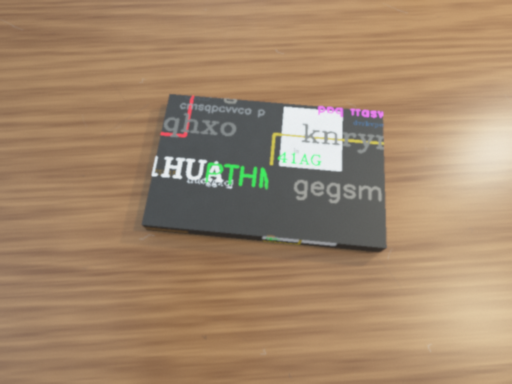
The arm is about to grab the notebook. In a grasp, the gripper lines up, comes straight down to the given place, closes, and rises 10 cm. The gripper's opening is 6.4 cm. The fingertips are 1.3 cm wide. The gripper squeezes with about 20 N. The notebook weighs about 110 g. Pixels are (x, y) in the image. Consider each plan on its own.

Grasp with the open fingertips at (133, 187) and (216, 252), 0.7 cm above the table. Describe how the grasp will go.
It slips out as the fingers close.

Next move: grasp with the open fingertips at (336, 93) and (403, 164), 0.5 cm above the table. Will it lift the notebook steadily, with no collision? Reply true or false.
false
